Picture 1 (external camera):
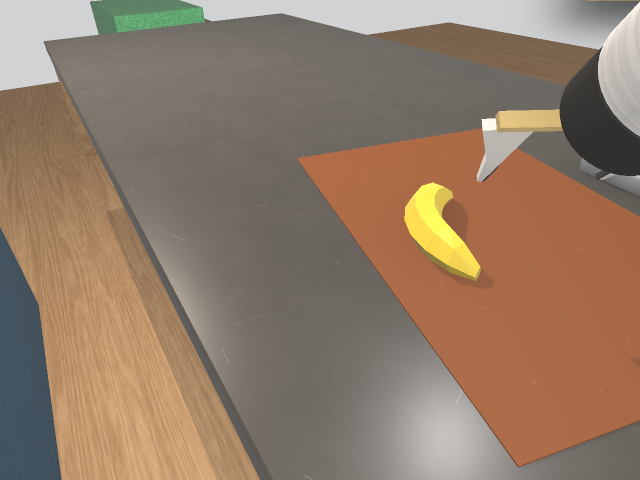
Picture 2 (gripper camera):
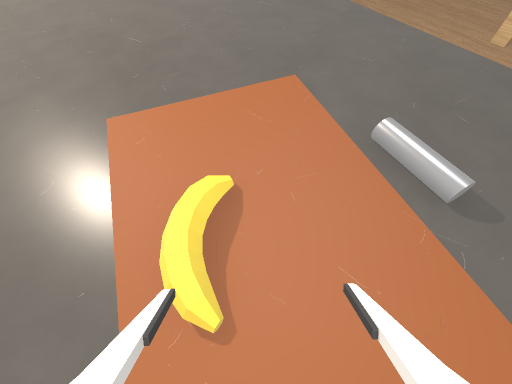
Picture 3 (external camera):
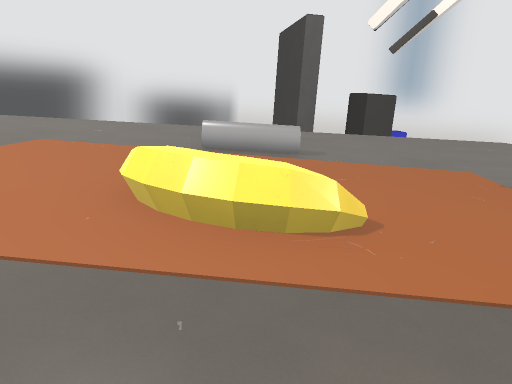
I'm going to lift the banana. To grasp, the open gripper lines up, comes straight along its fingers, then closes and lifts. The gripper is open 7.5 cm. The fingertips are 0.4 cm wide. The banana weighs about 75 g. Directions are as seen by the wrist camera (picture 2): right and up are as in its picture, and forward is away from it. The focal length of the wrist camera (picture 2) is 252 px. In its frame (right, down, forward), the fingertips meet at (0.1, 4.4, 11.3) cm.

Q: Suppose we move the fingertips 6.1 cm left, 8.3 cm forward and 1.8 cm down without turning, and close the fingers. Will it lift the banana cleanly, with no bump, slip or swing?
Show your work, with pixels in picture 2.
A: Open fingertips: (130, 272) and (227, 269)
Their height above the table: 0.9 cm
Way in: clear.
The fingers overlap it by 2.6 cm from their tips.
Width at the pads: 3.3 cm
Once gripped, the pads press on it about 20° from head-on.
Weight: about 75 g
Center of mass: (192, 236)
The pads can hold that.
Answer: Yes.
